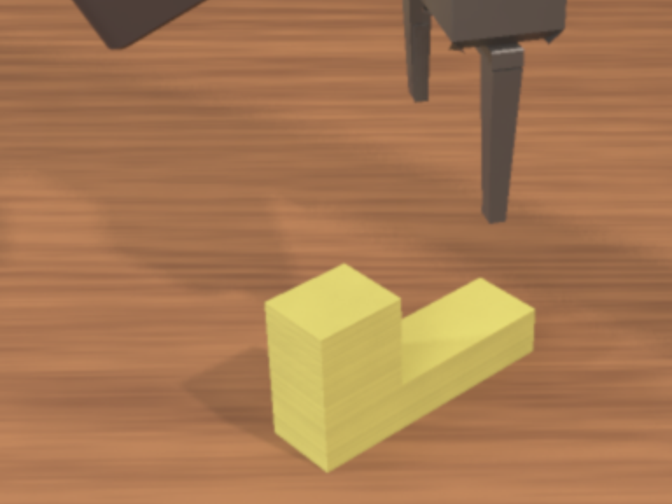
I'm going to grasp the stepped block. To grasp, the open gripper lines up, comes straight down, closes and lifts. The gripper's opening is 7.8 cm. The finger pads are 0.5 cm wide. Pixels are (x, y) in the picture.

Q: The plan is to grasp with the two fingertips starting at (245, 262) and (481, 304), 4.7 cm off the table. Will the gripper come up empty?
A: Yes
